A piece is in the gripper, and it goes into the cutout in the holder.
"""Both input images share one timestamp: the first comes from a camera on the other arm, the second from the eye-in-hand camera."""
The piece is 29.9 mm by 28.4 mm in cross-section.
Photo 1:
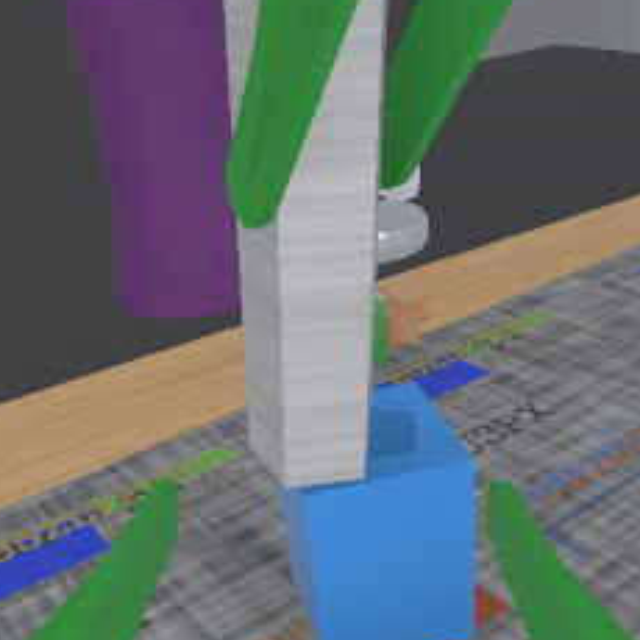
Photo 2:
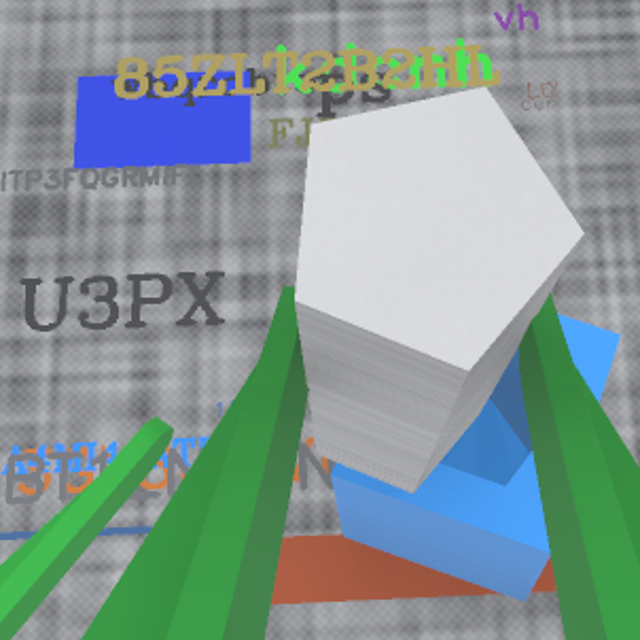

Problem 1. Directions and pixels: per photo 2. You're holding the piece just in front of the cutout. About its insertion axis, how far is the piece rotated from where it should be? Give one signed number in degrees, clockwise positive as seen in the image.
+2°
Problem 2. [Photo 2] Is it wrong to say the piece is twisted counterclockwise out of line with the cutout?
Yes
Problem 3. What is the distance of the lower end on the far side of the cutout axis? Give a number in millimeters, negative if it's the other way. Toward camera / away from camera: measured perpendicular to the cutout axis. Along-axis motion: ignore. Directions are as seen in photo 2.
-2.9
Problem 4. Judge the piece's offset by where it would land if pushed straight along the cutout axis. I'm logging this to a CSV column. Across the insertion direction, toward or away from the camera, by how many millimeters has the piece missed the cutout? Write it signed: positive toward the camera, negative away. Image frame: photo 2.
2.9
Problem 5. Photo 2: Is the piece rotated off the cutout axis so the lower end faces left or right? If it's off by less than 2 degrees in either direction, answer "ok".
left
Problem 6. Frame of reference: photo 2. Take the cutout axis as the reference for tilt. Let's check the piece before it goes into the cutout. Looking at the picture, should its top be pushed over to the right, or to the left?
Left
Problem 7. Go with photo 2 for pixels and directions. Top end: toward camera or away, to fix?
away
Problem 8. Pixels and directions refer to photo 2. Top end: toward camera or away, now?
toward
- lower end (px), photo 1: (314, 451)
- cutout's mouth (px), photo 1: (364, 433)
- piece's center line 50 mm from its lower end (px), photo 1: (313, 255)
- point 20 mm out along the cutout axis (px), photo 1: (358, 361)
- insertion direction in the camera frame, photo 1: [0.09, 0.83, 0.54]
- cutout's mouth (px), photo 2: (478, 403)
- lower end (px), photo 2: (392, 408)
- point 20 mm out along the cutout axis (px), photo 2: (484, 369)
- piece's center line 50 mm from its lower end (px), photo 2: (403, 352)
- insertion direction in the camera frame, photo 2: [-0.01, 0.37, 0.93]
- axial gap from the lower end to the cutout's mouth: 2.1 mm
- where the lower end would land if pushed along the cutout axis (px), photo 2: (392, 411)
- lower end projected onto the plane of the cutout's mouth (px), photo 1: (315, 458)
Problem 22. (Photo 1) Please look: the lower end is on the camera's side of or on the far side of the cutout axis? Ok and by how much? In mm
camera's side, 9.5 mm
